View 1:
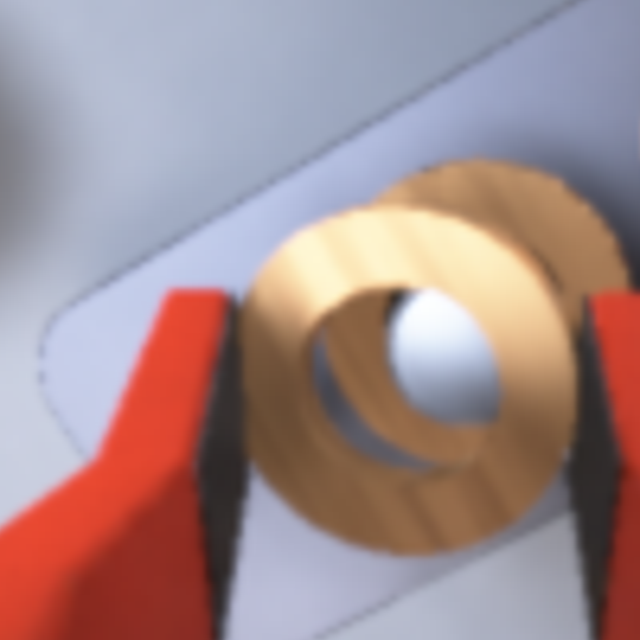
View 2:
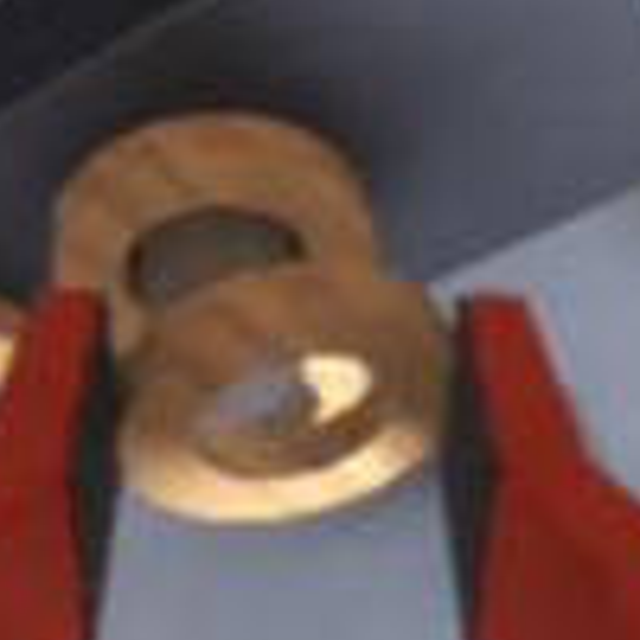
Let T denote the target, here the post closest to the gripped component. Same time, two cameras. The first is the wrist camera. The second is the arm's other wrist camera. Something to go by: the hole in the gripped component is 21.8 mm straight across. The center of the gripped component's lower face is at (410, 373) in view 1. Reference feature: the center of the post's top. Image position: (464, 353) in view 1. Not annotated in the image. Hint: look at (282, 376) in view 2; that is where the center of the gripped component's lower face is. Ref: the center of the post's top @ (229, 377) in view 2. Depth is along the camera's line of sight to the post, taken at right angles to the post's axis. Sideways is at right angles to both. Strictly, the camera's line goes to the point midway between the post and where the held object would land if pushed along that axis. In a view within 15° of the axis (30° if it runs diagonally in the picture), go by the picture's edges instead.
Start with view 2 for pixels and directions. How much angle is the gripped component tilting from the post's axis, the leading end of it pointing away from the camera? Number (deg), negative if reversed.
-1
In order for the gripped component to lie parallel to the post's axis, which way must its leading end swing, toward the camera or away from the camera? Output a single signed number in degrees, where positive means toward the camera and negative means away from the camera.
-1
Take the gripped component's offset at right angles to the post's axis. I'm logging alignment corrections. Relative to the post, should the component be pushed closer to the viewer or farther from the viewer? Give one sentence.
It should be pushed farther from the viewer.
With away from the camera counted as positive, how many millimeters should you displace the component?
2 mm
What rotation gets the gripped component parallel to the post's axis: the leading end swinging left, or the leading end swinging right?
right
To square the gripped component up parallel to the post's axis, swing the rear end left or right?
left
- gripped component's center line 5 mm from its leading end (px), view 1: (399, 385)
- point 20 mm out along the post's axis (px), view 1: (445, 405)
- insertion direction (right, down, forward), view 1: [0.10, -0.27, 0.96]
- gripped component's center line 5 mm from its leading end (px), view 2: (292, 413)
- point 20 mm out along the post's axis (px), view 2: (248, 535)
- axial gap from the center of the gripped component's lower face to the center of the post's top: 2 mm
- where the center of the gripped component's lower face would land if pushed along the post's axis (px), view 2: (280, 361)
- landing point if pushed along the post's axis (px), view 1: (412, 368)
